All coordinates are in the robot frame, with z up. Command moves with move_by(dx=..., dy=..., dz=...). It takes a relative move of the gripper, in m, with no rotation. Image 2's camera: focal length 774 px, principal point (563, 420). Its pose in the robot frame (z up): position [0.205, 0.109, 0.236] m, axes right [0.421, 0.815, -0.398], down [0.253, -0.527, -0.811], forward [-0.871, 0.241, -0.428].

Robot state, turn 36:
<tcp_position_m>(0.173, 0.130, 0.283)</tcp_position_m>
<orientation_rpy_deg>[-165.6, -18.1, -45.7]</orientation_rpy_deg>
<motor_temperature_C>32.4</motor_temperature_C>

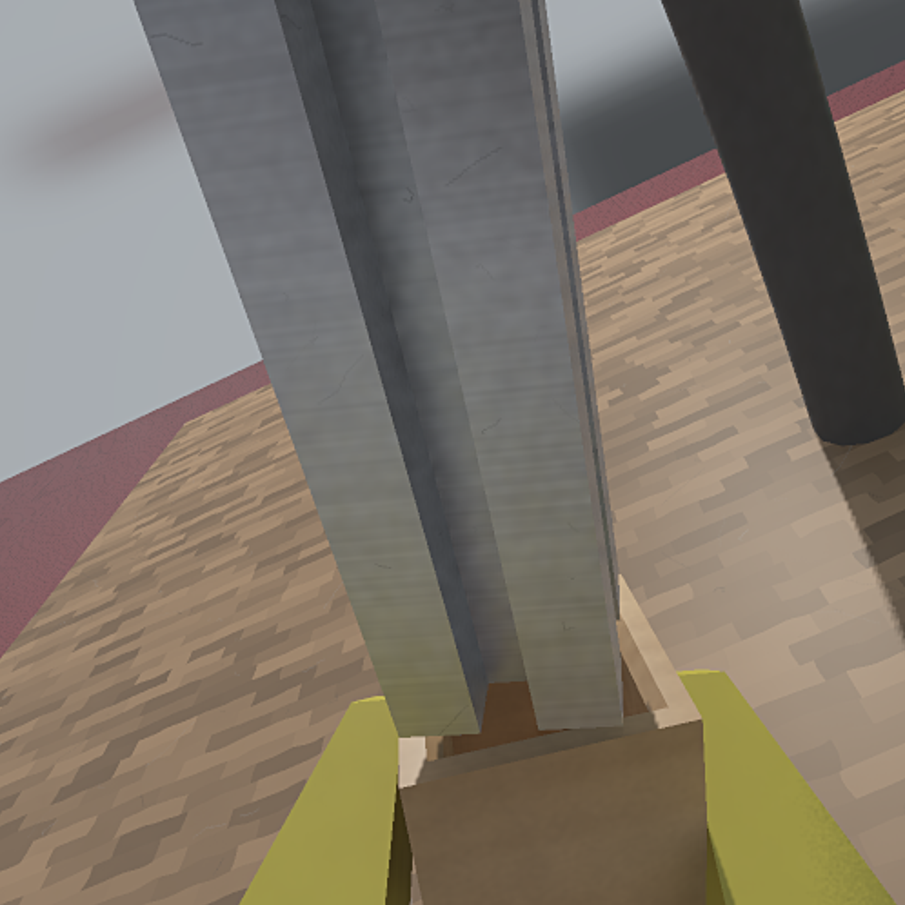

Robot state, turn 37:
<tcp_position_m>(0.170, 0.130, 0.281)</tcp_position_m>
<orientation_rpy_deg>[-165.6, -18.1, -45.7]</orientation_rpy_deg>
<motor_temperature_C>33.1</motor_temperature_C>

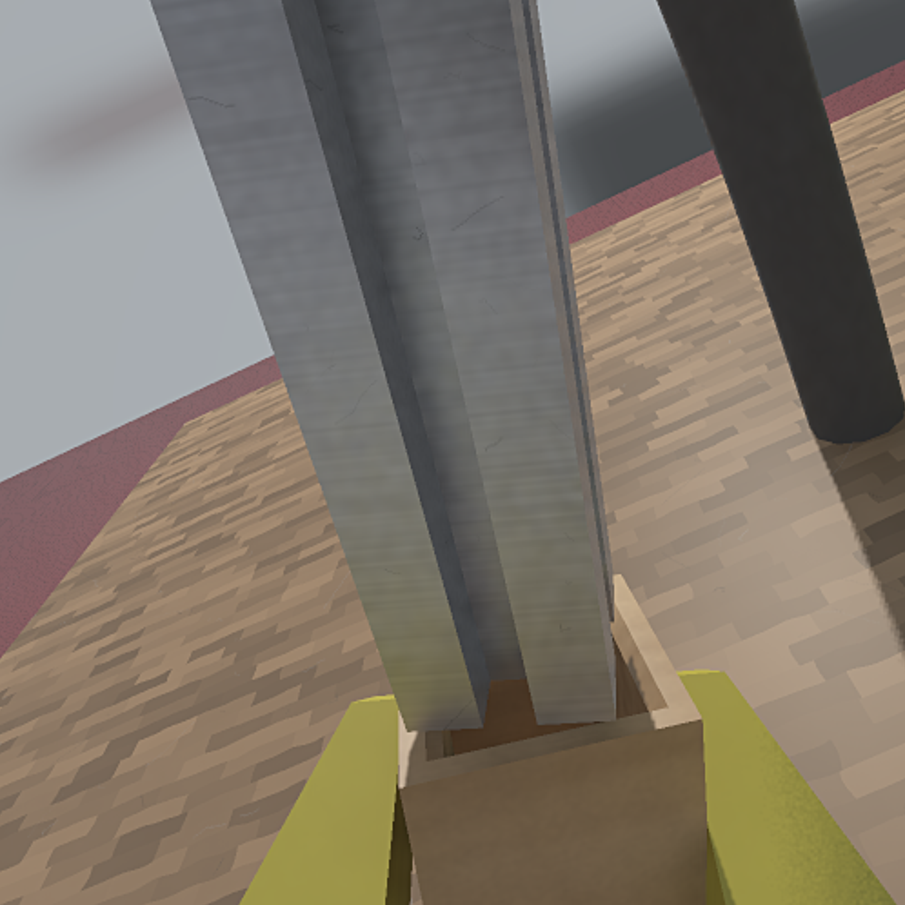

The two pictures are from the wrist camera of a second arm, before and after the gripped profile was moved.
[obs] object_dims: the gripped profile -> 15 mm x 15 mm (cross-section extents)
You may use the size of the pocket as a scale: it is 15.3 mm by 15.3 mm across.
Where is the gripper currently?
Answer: (0.170, 0.130, 0.281)
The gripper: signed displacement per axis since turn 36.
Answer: (-0.003, 0.000, -0.002)
